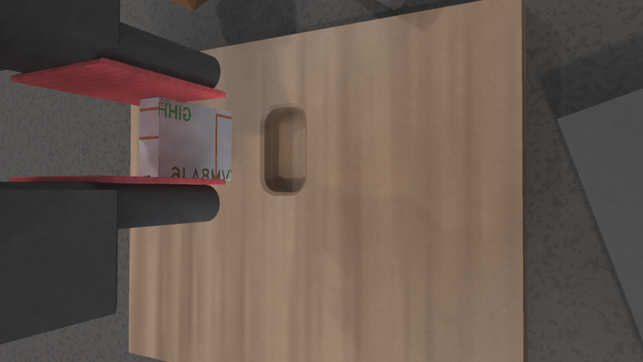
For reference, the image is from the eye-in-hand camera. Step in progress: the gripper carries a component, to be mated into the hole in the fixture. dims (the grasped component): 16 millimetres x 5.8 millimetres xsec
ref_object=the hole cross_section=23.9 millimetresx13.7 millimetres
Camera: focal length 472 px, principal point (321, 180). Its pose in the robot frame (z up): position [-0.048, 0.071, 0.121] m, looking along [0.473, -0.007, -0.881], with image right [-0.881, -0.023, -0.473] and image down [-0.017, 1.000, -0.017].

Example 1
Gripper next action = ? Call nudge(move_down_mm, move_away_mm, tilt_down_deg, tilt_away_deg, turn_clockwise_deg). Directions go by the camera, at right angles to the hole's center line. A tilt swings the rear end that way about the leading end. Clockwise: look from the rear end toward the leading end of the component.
nudge(-1.3, -0.9, 0, 0, 0)

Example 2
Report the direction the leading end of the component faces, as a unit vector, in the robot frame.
[0.00, 0.00, -1.00]

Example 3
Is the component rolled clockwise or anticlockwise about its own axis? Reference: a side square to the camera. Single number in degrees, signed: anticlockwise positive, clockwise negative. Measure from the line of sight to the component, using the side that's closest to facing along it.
8

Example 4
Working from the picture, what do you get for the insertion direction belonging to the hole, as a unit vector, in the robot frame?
[0.00, 0.00, -1.00]

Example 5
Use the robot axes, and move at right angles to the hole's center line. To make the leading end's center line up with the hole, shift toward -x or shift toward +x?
-x

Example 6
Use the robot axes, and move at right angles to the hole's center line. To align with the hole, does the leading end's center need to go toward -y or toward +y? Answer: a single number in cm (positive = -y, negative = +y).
0.12
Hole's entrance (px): (282, 149)
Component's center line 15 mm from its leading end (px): (174, 140)
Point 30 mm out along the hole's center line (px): (209, 139)
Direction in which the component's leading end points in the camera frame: [0.47, 0.02, 0.88]
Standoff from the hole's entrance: 2.42 cm
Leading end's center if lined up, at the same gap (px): (226, 141)
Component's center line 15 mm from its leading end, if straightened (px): (174, 140)
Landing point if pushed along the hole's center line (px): (279, 153)
